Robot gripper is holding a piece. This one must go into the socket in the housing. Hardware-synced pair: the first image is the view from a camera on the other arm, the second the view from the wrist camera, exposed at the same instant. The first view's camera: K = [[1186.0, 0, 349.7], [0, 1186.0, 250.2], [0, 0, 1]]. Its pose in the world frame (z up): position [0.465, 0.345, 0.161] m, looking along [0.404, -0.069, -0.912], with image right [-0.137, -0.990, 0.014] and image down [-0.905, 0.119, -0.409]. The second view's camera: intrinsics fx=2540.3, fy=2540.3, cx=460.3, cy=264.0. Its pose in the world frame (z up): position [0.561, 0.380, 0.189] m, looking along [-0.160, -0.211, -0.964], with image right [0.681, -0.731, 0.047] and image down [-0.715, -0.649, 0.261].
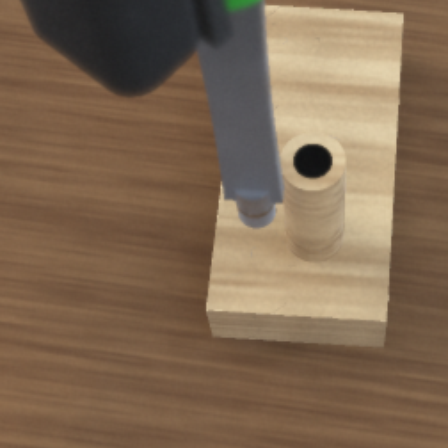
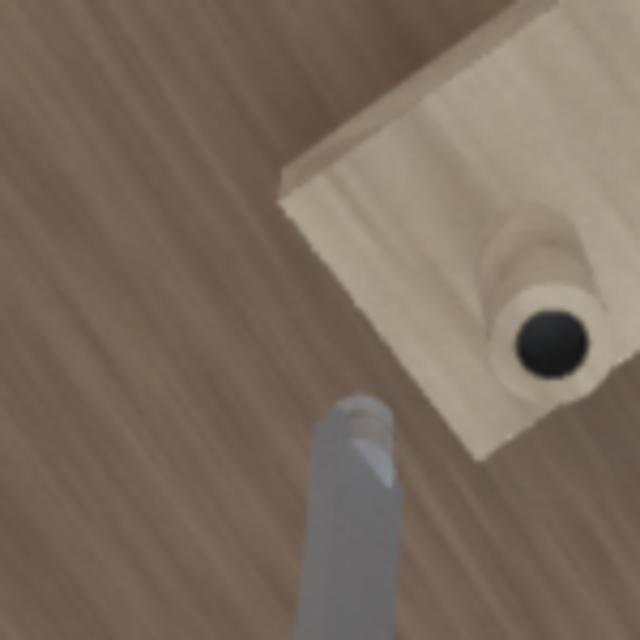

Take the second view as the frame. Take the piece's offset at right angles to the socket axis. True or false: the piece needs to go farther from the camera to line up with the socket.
False
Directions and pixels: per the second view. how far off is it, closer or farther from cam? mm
farther, 0.6 mm
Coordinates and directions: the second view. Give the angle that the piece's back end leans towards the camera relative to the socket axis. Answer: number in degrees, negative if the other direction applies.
-1
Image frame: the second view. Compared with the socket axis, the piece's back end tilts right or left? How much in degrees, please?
left, 2 deg
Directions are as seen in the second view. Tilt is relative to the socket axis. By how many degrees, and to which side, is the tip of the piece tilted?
2° to the right
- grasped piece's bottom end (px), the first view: (257, 211)
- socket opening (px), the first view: (312, 161)
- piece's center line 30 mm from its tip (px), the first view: (236, 76)
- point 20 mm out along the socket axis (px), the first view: (310, 72)
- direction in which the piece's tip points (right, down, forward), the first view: [-0.01, 0.37, 0.93]
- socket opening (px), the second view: (552, 344)
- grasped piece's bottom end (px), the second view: (360, 427)
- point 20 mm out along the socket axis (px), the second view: (581, 447)
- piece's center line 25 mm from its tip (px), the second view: (348, 595)
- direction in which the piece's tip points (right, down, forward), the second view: [-0.01, -0.29, 0.96]
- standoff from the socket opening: 8.7 mm
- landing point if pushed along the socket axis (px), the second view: (359, 383)
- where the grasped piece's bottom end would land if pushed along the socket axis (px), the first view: (261, 243)
